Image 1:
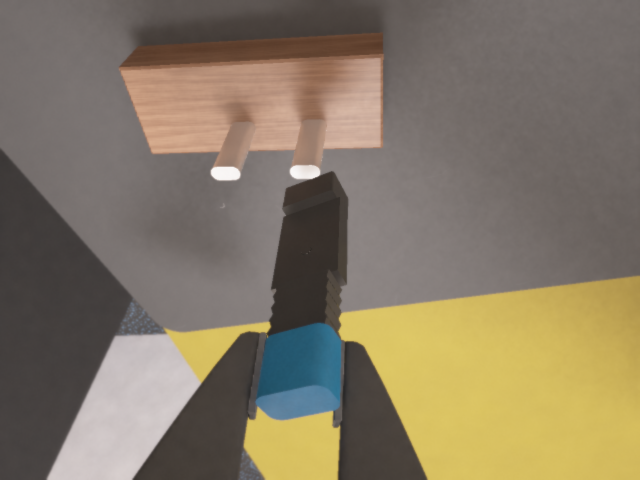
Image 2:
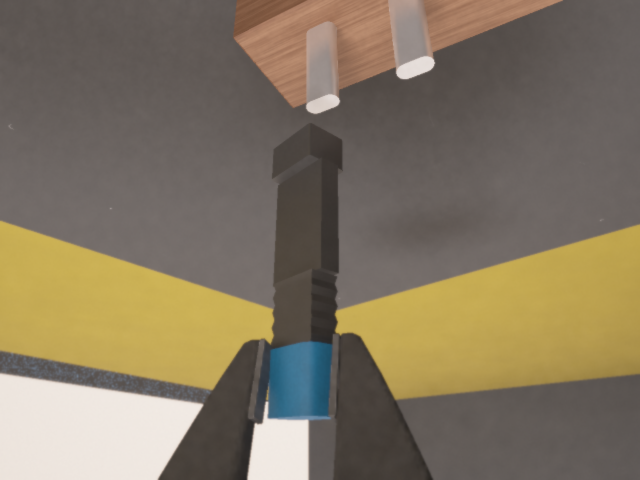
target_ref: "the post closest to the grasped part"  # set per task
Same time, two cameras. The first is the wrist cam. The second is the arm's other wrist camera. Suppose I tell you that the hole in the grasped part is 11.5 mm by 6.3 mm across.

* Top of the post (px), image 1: (305, 171)
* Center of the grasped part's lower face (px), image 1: (317, 193)
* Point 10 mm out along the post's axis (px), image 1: (301, 188)
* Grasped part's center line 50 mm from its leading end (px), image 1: (306, 304)
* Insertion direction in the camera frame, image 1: [0.09, -0.69, 0.72]
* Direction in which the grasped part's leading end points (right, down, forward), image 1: [0.05, -0.66, 0.75]
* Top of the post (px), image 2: (322, 104)
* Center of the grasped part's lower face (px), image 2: (307, 144)
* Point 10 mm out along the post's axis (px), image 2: (323, 129)
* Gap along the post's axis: 13.4 mm
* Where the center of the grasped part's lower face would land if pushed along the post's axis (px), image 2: (307, 110)
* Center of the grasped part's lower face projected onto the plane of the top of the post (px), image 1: (320, 170)
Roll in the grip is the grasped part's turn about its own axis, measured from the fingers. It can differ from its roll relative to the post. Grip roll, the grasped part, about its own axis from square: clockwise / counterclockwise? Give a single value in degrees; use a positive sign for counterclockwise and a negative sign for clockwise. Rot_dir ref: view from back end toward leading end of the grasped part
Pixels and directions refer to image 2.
30.4
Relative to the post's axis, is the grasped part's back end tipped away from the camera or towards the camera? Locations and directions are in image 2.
Away
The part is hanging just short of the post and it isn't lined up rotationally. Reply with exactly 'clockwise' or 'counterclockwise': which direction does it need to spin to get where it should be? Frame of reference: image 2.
clockwise
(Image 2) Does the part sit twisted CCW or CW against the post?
It sits twisted 20.7° CCW.
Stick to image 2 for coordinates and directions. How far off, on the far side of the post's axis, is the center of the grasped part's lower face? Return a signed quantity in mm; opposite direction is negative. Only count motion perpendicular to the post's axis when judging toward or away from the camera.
3.0
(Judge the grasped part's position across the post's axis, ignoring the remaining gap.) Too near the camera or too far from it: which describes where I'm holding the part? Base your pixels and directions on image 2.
Too far from it.
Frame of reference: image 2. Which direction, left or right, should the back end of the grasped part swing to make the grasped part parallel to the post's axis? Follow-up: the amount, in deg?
Right, 1.0°
